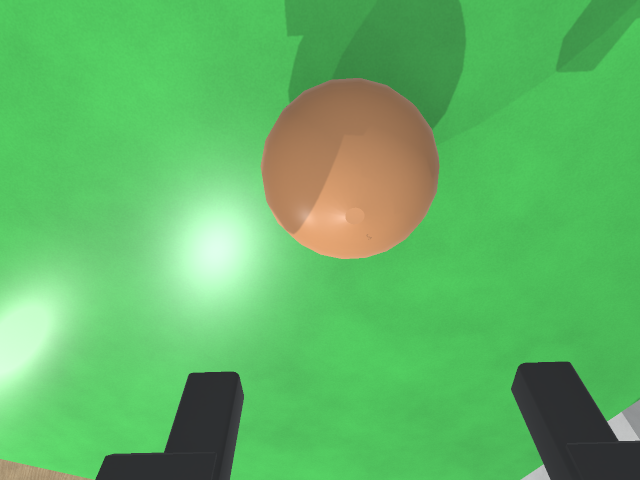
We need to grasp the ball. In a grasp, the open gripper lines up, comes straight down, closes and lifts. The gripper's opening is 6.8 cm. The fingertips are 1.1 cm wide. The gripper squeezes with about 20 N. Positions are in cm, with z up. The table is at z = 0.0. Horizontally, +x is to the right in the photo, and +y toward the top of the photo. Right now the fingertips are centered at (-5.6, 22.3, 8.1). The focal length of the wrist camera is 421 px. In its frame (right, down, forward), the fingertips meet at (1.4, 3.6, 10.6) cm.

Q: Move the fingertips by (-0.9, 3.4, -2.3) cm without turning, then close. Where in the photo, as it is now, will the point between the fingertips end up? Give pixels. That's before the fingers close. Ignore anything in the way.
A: (341, 217)

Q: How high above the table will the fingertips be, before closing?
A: 5.8 cm

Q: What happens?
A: The fingers miss it, and close on air.

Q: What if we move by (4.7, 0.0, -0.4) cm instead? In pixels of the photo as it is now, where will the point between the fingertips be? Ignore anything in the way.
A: (558, 368)

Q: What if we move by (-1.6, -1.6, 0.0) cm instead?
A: (312, 419)
